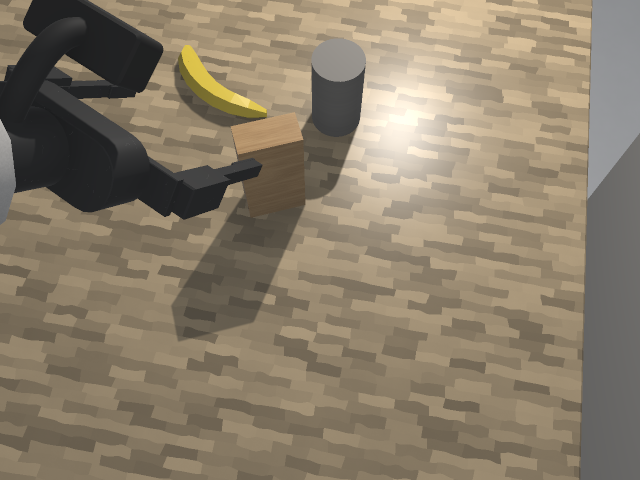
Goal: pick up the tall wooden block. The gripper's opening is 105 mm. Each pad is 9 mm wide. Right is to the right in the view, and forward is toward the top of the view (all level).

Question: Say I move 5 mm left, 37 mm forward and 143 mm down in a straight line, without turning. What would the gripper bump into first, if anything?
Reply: Nothing
